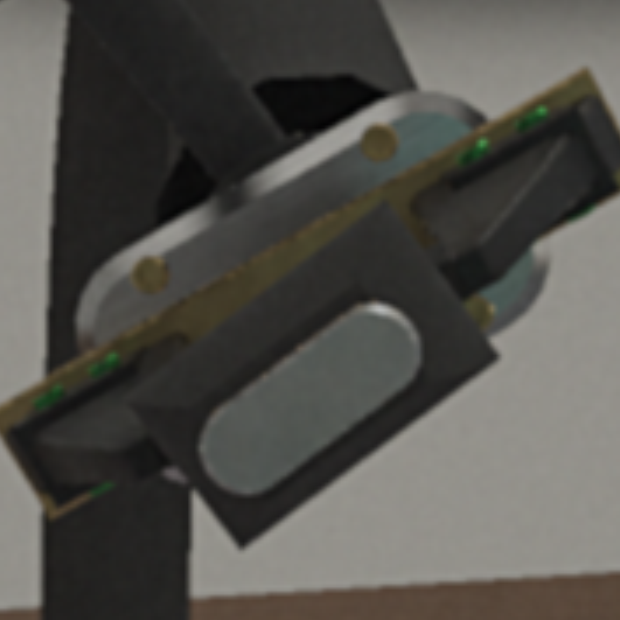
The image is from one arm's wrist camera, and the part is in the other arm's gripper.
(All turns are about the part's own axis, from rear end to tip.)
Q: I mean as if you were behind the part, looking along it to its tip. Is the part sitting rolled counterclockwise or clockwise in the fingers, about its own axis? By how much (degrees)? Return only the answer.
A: Clockwise, 7°
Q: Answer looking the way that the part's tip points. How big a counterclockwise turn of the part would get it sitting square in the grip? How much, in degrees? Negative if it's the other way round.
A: 7
